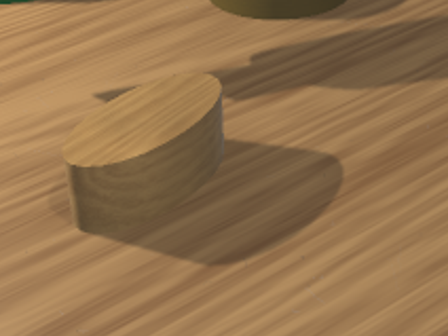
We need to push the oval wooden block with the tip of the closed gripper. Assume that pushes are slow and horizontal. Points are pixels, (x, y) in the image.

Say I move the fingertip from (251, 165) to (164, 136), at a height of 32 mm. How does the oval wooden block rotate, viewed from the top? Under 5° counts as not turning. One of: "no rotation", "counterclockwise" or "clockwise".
no rotation
